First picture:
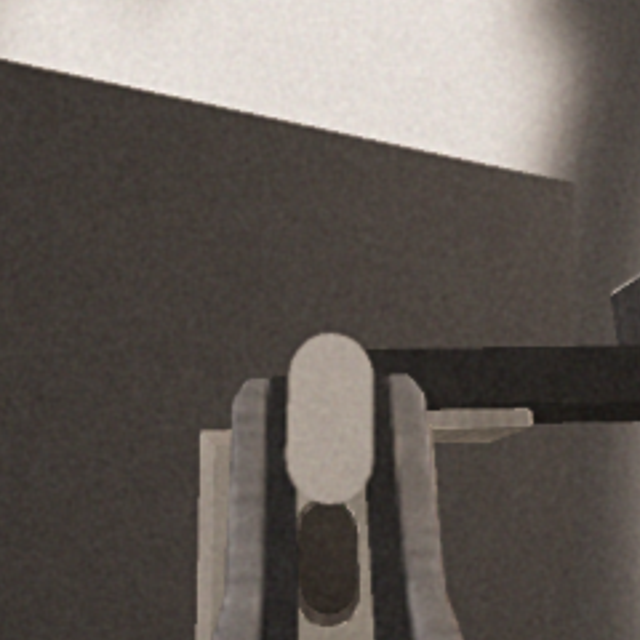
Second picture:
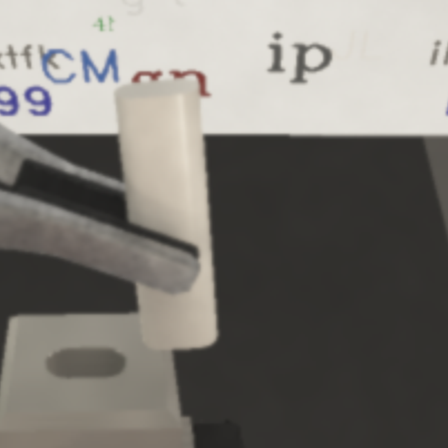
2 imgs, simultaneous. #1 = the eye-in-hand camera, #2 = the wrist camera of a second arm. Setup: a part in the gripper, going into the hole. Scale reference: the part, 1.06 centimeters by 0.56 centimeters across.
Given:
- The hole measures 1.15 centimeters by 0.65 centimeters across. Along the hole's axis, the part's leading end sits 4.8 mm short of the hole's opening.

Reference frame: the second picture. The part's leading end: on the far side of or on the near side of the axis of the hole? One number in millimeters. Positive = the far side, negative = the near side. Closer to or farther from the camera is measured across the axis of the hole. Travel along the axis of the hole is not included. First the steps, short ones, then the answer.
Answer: Tip at (179, 336), hole at (86, 362)
Gap along the axis ≈ 4.8 mm
Pushed straight in, it lands at (178, 363)
Its miss has a component of 0.2 px to the near side
Scale that way ≈ 4.5 px/mm
Offset = 0.2 / 4.5 = 0.0 mm
=> 0.0
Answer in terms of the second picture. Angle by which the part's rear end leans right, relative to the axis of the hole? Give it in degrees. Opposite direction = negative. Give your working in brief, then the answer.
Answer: Tip at (179, 336)
30 mm back along its center line: (161, 146)
If it were straight, that would be at (185, 144)
The difference has a component of 23.7 px left
At about 7.87 px/mm, that's 23.7 / 7.87 = 3.0 mm
Its rear end leans asin(3.0 / 30) = 6° that way, so its tip points right
=> -6
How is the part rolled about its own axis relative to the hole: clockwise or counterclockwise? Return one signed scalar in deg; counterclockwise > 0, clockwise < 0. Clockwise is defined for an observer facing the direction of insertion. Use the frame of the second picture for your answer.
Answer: -3
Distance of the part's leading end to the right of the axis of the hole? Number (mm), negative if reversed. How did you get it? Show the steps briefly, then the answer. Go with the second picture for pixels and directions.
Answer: Tip at (179, 336), hole at (86, 362)
Gap along the axis ≈ 4.8 mm
Pushed straight in, it lands at (178, 363)
Its miss has a component of 92.9 px right
Scale that way ≈ 6.9 px/mm
Offset = 92.9 / 6.9 = 13.5 mm
=> +13.5
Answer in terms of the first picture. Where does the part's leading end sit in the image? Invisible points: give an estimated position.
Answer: (328, 415)
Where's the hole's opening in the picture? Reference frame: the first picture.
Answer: (326, 561)
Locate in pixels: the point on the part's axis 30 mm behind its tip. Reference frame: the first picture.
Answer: (329, 416)
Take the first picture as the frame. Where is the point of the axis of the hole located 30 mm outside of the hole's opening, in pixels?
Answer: (324, 573)
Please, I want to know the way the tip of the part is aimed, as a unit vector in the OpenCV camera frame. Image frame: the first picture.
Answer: [0.01, 0.34, 0.94]
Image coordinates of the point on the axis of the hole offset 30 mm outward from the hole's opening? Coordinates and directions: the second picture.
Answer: (80, 177)
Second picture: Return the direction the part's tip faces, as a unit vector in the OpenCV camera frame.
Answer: [0.12, 0.90, 0.41]
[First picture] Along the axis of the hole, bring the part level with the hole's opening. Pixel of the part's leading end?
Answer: (328, 419)
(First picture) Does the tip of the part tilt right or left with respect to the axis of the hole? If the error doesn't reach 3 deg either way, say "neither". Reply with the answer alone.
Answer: neither
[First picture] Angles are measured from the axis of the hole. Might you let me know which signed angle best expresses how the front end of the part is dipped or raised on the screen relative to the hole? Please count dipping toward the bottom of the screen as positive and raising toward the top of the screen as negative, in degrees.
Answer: -6°
